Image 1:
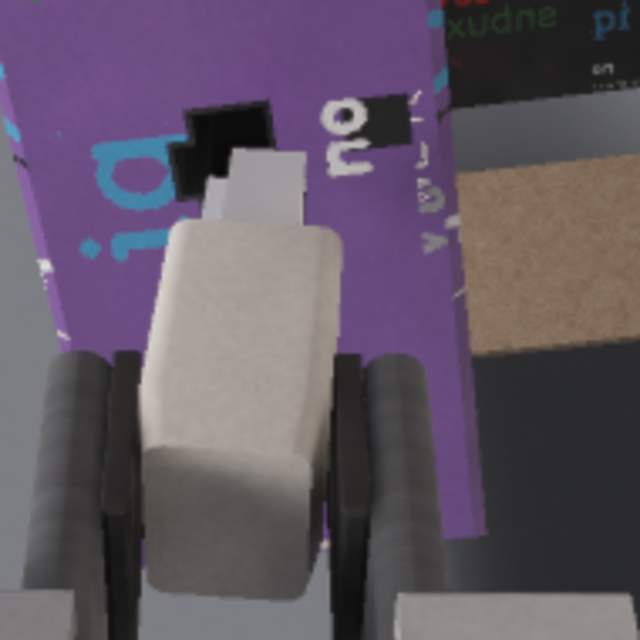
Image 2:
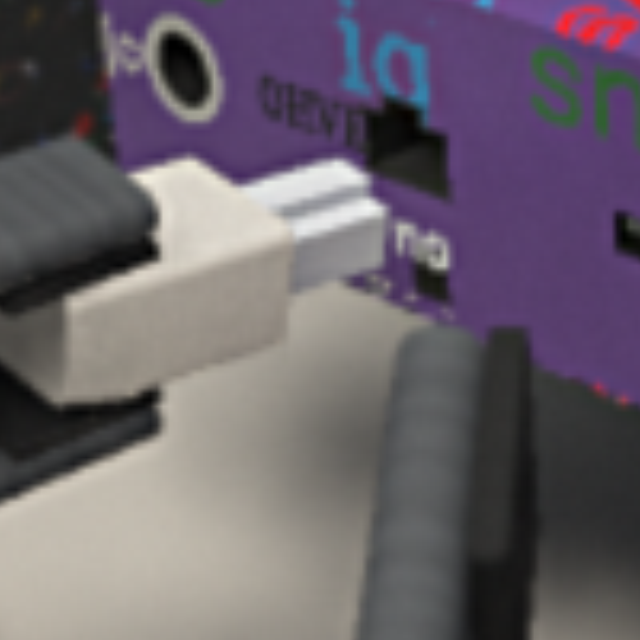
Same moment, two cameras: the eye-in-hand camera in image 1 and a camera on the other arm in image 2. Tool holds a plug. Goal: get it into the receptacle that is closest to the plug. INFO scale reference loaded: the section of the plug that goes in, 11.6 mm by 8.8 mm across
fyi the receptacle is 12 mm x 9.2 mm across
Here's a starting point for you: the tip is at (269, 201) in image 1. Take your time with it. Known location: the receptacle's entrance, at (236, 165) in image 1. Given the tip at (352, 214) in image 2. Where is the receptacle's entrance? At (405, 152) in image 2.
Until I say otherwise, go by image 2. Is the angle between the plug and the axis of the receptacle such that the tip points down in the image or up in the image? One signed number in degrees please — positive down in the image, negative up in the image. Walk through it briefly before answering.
Tip at (352, 214)
30 mm back along its center line: (117, 287)
If it were straight, that would be at (130, 315)
The difference has a component of 30.6 px up in the image
At about 10.21 px/mm, that's 30.6 / 10.21 = 3.0 mm
Its rear end leans asin(3.0 / 30) = 6° that way, so its tip points down in the image
So: 6
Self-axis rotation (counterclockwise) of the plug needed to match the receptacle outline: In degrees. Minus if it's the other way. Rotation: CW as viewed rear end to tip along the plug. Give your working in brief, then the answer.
Across its tip, its midline runs from (348, 249) to (355, 177)
Matched to the receptacle, that would run from (352, 252) to (351, 175)
So it's rolled about 9° clockwise
So: 9
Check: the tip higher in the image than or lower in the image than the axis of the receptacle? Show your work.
Tip at (352, 214), receptacle at (405, 152)
Gap along the axis ≈ 9.6 mm
Pushed straight in, it lands at (416, 184)
Its miss has a component of 34.1 px down in the image
Scale that way ≈ 9.28 px/mm
Offset = 34.1 / 9.28 = 3.7 mm
So: lower
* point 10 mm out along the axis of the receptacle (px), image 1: (234, 221)
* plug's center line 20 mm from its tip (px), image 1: (250, 342)
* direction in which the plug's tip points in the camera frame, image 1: [0.08, -0.66, 0.75]
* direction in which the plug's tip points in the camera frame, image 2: [0.67, -0.29, 0.69]
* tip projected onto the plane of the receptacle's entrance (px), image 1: (269, 148)
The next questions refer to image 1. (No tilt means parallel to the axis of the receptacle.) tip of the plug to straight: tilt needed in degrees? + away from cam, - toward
+4°
